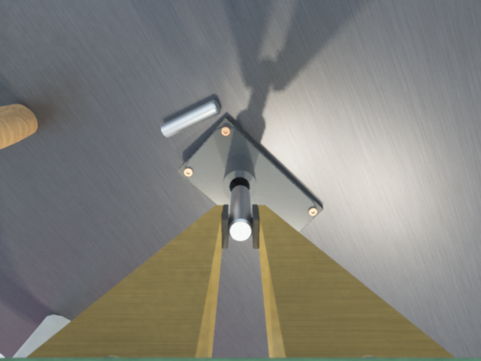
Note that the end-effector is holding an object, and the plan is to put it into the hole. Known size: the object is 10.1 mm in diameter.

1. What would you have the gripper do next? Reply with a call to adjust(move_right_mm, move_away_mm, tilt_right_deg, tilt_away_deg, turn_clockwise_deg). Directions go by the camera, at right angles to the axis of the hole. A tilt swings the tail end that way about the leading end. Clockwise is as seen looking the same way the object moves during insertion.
adjust(-0.5, -0.6, 0, 0, 0)
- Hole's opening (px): x=239, y=186
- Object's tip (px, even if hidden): x=240, y=193
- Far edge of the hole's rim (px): x=239, y=196
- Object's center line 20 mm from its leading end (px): x=240, y=208
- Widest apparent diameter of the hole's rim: 21 px
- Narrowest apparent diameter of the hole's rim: 19 px
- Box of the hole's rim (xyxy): [229, 176, 249, 196]
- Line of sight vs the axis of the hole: 19°
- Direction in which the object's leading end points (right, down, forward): [0.00, -0.31, 0.95]
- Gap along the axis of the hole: 9.9 mm
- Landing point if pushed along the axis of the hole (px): x=240, y=187
